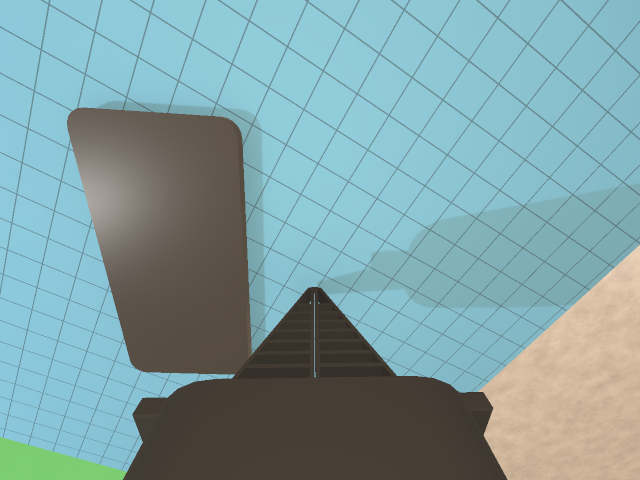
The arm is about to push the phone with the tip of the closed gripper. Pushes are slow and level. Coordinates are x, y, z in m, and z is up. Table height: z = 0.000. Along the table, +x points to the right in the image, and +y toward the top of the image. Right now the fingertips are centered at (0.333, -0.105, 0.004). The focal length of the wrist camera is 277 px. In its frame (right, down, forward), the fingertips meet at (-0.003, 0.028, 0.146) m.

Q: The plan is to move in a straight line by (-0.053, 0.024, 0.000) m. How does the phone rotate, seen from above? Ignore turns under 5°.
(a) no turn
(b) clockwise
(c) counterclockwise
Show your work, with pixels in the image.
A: The push goes from (314, 293) to (206, 254).
In the image, it goes mostly left.
The center of mass is at (178, 264).
The push's line passes above the center of mass.
Pushing left, above the center of mass, turns it counterclockwise.
Answer: c
